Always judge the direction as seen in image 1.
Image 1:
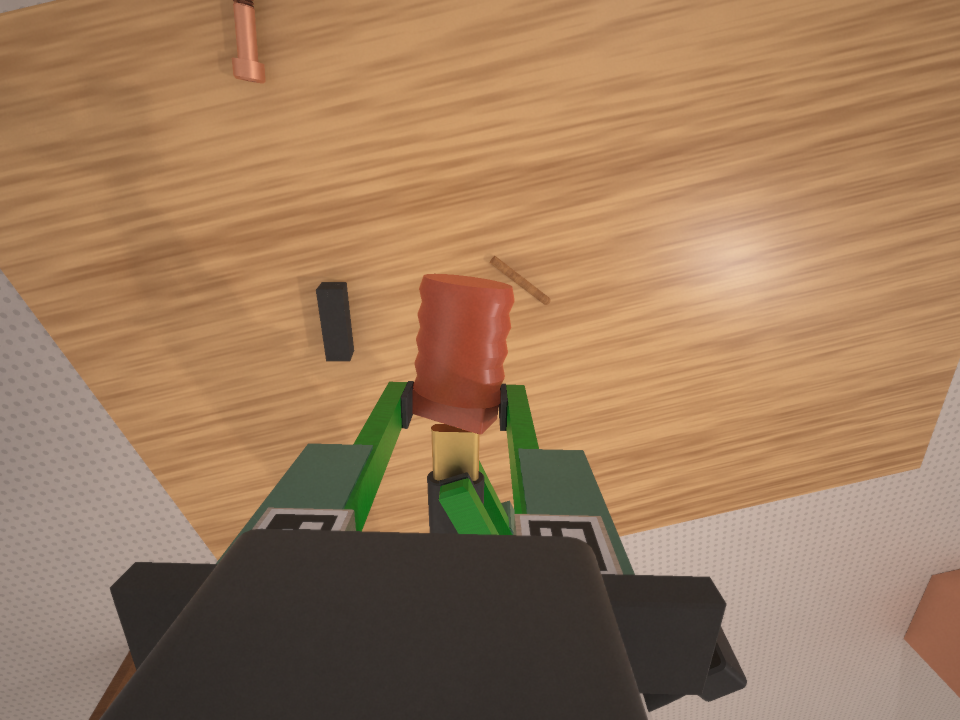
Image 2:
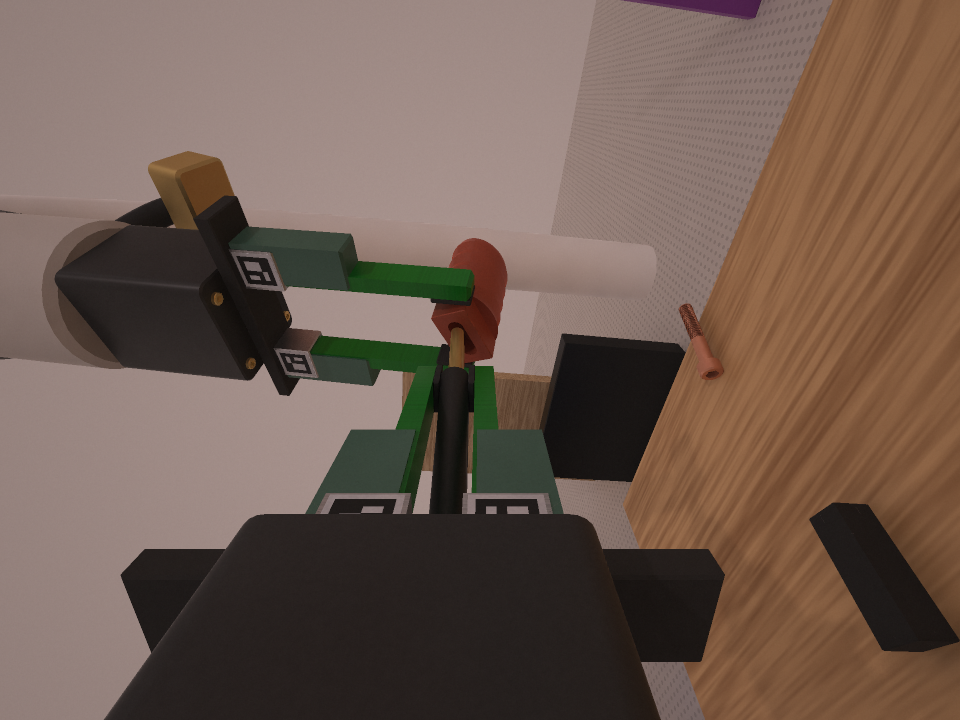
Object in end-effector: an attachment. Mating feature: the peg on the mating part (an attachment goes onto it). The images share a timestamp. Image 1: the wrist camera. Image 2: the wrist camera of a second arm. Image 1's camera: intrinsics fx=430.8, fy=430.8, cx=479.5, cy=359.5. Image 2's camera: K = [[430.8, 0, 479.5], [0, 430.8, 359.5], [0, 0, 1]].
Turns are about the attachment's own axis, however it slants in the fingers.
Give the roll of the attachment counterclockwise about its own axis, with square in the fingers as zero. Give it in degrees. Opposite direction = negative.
-23

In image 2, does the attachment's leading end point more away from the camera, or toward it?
toward

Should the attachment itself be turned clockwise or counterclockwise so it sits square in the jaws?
counterclockwise
